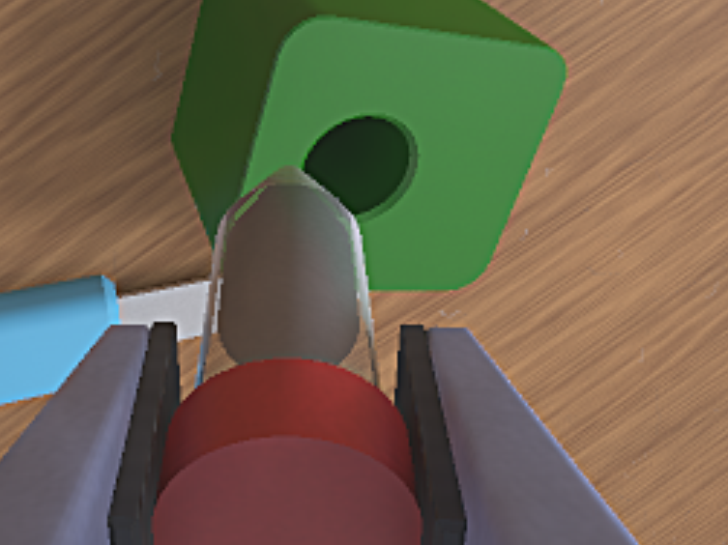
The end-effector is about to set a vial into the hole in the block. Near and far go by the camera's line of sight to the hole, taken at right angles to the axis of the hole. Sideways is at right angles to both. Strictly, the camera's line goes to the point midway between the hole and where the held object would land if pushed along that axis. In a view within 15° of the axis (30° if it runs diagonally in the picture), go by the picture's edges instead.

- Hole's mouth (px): (359, 171)
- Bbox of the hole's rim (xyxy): [303, 119, 412, 220]
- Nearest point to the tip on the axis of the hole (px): (384, 206)
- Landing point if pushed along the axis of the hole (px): (268, 143)
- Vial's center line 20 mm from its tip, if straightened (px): (352, 286)
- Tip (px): (288, 179)
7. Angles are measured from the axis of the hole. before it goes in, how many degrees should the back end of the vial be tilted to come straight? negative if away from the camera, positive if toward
-12°
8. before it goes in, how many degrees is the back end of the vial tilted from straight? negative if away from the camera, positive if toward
+12°
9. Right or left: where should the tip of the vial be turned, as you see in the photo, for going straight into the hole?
left
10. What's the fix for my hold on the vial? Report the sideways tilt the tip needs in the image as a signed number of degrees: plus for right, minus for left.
-15°
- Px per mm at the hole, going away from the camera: 5.6
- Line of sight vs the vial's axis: 31°
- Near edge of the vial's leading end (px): (281, 166)
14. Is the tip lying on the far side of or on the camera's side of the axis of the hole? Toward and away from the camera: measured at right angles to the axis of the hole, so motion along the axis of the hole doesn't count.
Camera's side
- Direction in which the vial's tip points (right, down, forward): [0.01, -0.41, 0.91]
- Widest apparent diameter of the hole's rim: 117 px
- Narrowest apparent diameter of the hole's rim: 90 px
